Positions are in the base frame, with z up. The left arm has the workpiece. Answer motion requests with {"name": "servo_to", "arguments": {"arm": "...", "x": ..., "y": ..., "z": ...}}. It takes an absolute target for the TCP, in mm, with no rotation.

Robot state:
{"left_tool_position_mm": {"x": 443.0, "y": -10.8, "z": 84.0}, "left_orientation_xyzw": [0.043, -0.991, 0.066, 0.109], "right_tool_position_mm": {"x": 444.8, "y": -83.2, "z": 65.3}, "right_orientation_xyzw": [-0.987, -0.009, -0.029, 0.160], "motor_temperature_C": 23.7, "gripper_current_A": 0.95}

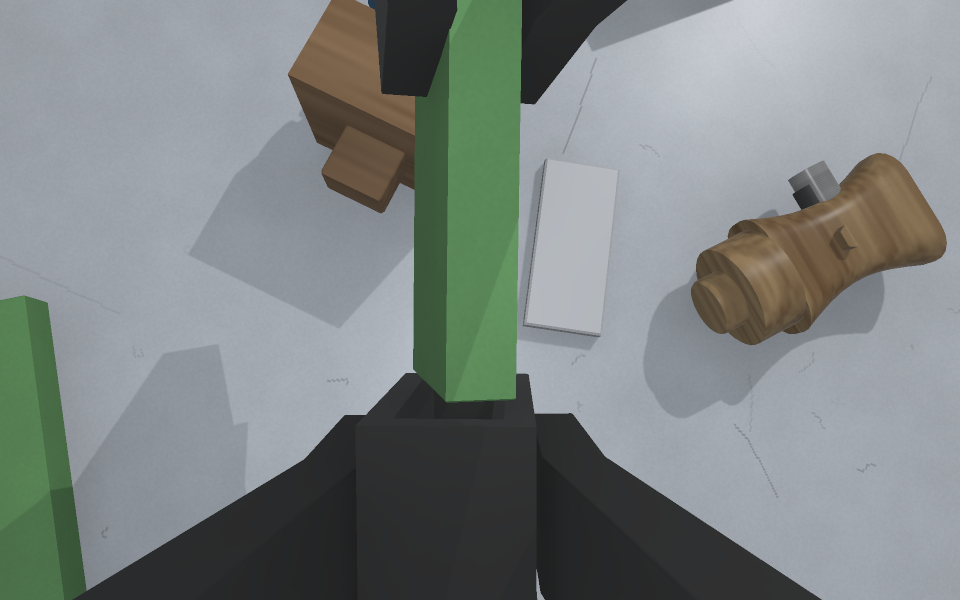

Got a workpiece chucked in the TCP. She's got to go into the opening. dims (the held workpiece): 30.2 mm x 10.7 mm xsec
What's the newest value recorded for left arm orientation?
[0.043, -0.991, 0.066, 0.109]
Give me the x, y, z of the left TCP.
{"x": 443.0, "y": -10.8, "z": 84.0}
